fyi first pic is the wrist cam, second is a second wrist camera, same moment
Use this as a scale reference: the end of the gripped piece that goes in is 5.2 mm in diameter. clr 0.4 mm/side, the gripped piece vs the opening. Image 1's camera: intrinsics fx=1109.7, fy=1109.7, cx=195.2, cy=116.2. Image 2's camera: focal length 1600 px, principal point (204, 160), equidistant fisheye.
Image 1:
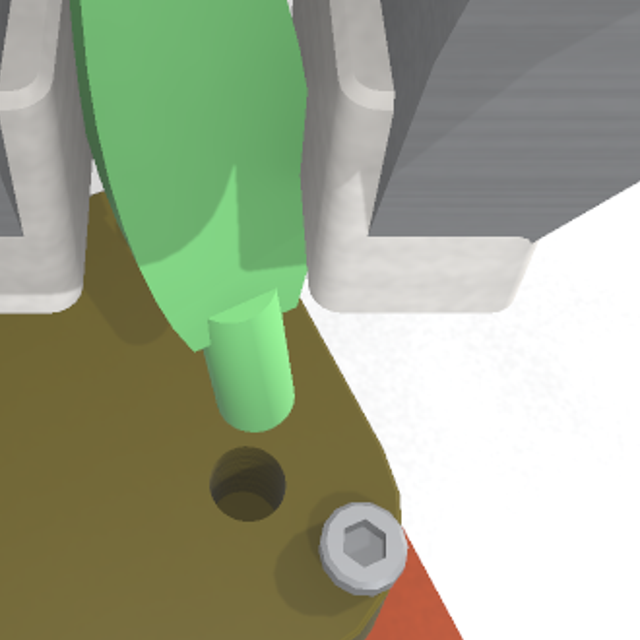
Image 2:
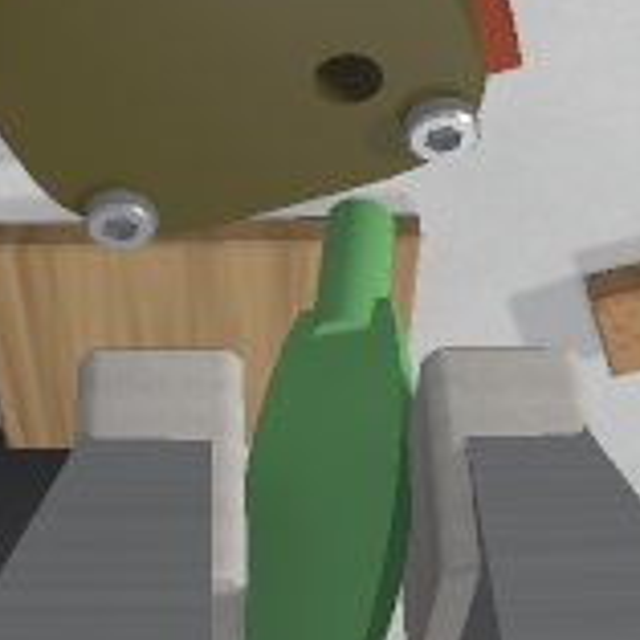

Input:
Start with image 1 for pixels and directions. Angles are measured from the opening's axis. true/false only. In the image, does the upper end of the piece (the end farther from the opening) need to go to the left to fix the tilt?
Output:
false

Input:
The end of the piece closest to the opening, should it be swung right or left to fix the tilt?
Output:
It should be swung left.

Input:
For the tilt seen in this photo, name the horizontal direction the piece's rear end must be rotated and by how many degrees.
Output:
Right, 9°

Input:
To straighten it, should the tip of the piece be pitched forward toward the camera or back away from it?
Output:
The tip should be pitched back away from the camera.

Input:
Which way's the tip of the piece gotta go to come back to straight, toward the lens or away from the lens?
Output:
Away
